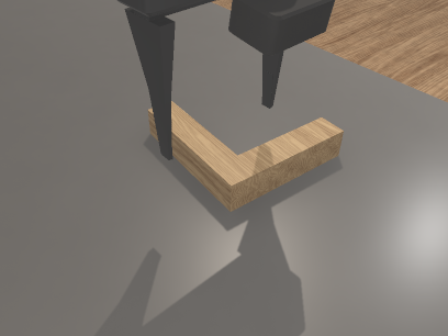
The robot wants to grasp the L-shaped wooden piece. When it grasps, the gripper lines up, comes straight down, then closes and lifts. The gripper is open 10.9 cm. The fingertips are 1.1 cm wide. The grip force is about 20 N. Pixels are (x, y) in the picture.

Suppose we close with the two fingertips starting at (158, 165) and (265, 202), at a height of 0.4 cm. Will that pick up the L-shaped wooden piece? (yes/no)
no
